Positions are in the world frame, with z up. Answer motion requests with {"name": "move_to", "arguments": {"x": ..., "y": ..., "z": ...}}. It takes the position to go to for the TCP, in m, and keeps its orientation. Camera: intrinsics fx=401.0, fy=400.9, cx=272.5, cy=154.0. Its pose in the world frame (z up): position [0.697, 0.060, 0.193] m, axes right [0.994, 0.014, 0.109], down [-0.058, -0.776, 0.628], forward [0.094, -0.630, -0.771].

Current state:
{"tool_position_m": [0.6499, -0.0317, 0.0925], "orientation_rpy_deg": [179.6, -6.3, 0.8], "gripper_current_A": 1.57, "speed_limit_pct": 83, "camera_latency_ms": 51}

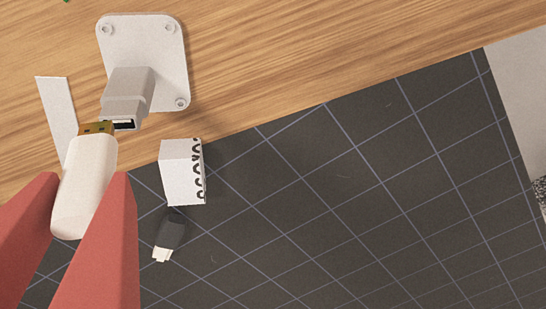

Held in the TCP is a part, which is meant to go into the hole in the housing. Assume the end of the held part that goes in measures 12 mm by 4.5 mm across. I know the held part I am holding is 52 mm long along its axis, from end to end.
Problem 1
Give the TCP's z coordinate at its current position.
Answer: 0.0925
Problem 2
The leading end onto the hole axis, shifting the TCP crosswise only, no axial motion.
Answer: {"name": "move_to", "arguments": {"x": 0.6544, "y": -0.0392, "z": 0.0925}}
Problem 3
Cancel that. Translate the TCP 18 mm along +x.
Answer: {"name": "move_to", "arguments": {"x": 0.6679, "y": -0.0317, "z": 0.0925}}
